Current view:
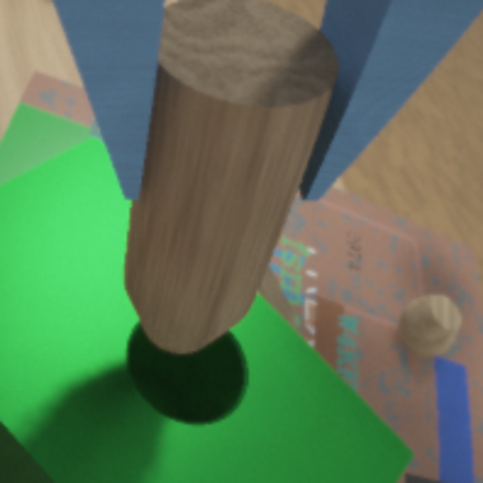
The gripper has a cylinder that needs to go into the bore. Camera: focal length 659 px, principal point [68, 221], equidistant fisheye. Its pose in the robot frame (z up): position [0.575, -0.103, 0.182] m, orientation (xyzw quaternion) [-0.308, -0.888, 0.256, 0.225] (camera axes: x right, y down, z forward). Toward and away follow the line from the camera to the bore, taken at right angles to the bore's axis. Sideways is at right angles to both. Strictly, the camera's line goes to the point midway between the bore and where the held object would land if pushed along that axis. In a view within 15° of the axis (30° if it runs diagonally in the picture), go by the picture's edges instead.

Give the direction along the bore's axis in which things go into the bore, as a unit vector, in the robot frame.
[0.00, 0.00, -1.00]
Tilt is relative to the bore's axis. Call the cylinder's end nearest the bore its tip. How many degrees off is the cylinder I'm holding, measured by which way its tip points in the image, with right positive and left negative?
12°
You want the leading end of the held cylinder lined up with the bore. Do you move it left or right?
Right
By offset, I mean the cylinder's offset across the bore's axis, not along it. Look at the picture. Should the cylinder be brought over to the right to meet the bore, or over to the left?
right
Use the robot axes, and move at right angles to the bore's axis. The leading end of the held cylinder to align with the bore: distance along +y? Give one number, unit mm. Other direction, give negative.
+7.6
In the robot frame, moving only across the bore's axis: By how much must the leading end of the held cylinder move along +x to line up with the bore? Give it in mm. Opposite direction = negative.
-4.4
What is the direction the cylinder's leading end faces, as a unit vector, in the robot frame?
[-0.15, 0.19, -0.97]
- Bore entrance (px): [189, 362]
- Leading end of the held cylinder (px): [179, 320]
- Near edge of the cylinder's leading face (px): [158, 346]
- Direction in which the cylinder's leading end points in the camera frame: [0.00, 0.64, 0.77]
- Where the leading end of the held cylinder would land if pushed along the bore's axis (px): [155, 350]
